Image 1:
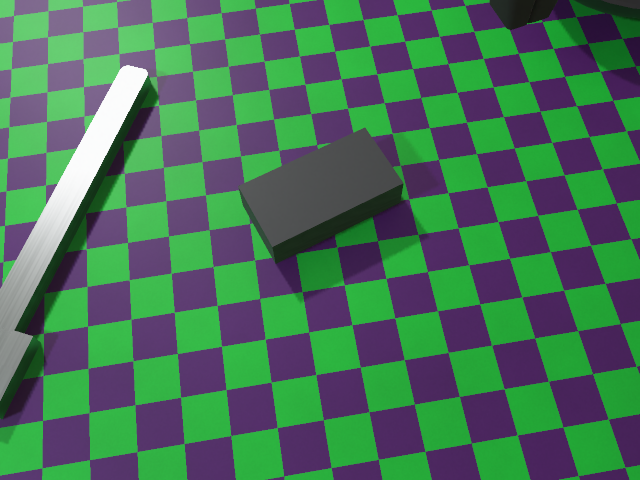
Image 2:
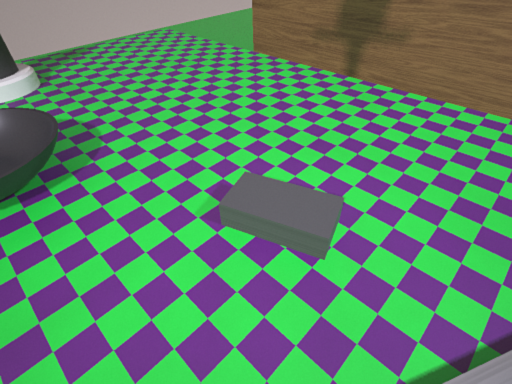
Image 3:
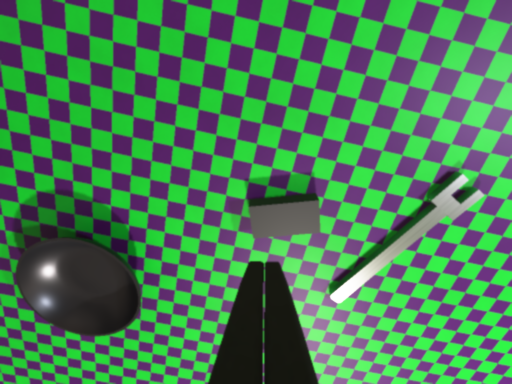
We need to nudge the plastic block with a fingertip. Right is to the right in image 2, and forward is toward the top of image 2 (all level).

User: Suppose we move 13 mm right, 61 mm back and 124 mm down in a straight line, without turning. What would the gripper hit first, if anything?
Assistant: Nothing
